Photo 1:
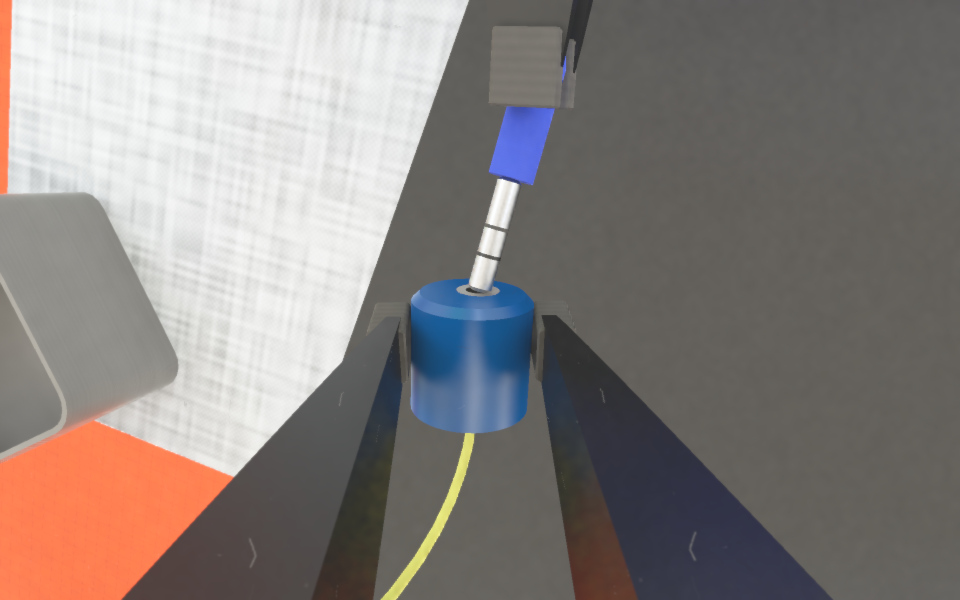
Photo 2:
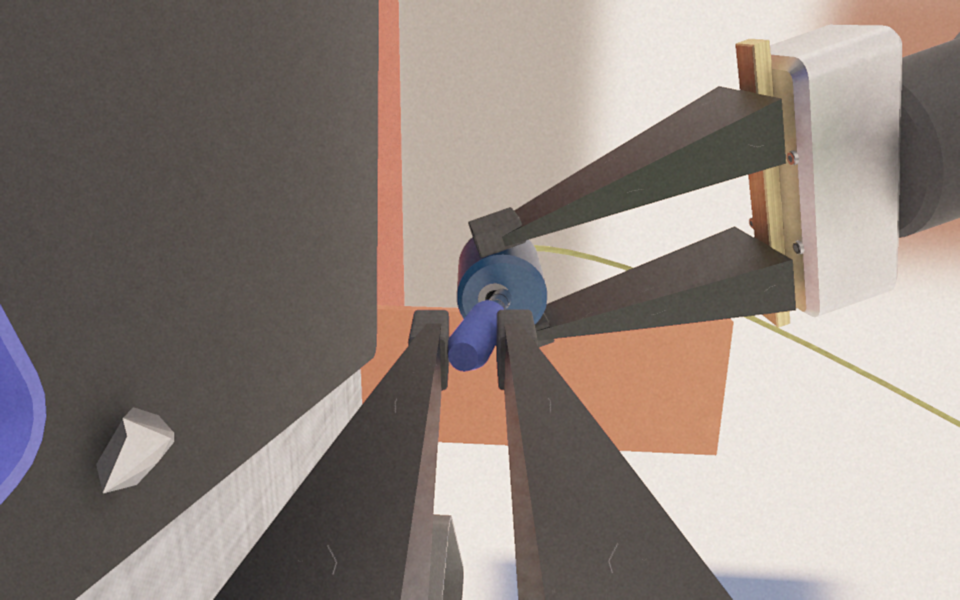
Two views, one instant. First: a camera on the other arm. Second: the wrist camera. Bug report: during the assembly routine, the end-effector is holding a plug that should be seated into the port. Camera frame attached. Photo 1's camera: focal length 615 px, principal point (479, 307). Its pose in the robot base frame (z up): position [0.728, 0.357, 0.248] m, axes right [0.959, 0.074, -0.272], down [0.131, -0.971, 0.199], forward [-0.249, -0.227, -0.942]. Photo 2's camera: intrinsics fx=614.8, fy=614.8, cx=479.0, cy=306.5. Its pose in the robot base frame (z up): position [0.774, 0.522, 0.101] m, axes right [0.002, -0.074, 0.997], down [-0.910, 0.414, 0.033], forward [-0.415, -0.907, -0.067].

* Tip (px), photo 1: (479, 290)
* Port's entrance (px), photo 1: (478, 290)
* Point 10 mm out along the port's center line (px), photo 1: (479, 253)
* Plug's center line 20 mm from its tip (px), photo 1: (499, 216)
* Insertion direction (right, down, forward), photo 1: [-0.04, 0.95, 0.30]
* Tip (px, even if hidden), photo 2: (503, 296)
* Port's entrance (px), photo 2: (494, 298)
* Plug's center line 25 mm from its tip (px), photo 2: (491, 314)
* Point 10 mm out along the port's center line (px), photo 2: (495, 311)
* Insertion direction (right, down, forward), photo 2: [-0.01, -0.43, 0.90]
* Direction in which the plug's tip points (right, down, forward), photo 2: [0.19, -0.24, 0.95]
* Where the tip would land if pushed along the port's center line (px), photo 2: (502, 295)
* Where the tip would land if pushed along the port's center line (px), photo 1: (479, 293)
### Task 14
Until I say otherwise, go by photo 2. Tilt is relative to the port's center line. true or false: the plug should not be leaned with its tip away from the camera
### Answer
true
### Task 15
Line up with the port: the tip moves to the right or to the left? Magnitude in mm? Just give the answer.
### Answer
Left, 3.0 mm
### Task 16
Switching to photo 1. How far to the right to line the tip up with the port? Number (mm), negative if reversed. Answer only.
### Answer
-0.3
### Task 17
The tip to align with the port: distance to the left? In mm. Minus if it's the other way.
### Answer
+0.3
